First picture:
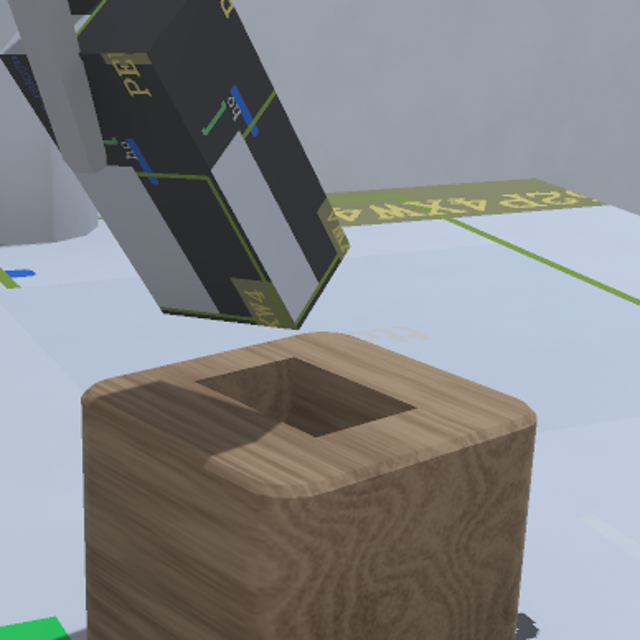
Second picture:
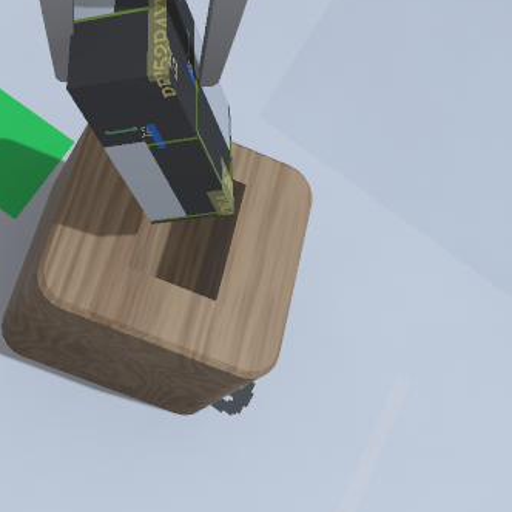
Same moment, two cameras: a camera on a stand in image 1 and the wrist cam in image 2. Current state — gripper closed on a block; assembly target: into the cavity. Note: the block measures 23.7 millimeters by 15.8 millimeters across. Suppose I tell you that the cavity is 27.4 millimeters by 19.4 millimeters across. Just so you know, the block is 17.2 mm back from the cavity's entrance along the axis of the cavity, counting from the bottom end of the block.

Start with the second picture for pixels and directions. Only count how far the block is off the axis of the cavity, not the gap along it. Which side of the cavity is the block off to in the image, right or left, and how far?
Left, 5.4 mm

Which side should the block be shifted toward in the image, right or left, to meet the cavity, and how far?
Right, 5.4 mm

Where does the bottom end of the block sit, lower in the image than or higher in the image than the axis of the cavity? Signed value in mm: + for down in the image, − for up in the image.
-5.3

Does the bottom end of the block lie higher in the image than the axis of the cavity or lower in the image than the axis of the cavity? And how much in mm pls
5.3 mm higher

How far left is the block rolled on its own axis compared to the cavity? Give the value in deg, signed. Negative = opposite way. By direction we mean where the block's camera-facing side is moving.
-16

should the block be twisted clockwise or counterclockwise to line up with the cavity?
clockwise

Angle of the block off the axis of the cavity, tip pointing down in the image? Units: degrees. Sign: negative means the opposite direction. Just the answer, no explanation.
6

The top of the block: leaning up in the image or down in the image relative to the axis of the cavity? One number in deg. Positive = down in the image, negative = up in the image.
-6

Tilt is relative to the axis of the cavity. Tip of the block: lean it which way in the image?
Left

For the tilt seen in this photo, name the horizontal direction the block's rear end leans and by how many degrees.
Left, 34°
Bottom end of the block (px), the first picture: [255, 280]
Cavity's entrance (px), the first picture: [304, 394]
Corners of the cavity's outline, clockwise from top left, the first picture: [193, 381], [294, 356], [418, 407], [315, 437]
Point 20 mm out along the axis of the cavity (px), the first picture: [309, 260]
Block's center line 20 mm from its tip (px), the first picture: [195, 173]
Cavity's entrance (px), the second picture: [189, 223]
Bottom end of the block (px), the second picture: [192, 164]
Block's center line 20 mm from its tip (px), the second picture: [163, 108]
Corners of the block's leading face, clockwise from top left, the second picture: [153, 119], [229, 107], [233, 213], [152, 224]
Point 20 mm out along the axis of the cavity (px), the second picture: [223, 187]
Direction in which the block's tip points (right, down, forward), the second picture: [0.27, 0.54, 0.80]
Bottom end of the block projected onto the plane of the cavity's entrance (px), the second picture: [164, 196]
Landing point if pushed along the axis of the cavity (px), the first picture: [253, 396]
